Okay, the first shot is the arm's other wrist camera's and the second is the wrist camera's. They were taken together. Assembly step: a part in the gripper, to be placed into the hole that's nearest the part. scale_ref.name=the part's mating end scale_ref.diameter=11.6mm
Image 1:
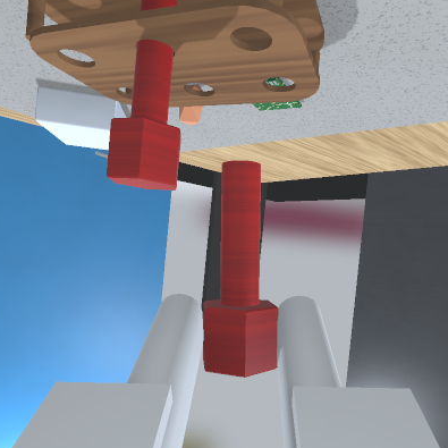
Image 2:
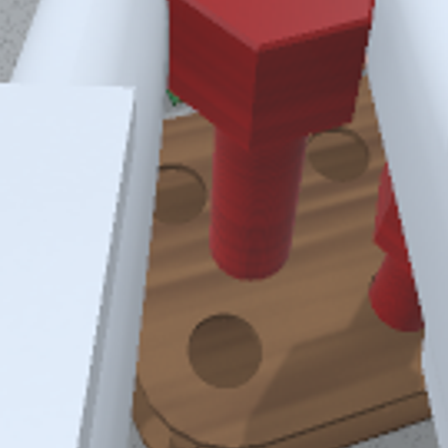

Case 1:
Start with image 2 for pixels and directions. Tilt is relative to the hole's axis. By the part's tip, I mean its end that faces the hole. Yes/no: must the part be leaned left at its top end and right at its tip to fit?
no
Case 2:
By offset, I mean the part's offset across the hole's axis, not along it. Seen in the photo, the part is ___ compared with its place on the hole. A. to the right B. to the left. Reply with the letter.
B
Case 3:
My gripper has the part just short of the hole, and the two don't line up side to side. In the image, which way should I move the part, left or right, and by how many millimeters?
Right, 1 mm
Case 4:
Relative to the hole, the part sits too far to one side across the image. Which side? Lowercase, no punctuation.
left
